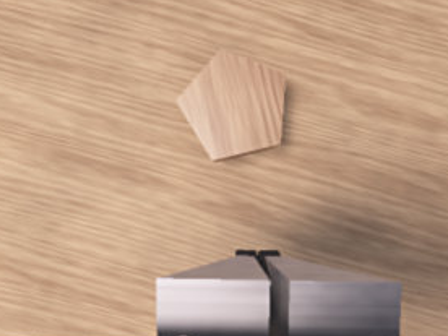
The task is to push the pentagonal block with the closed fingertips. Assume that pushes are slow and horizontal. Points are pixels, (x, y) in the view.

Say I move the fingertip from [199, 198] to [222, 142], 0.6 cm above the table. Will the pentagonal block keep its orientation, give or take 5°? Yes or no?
Yes

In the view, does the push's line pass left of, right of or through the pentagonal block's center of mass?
Through it

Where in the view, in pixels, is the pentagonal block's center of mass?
[235, 110]
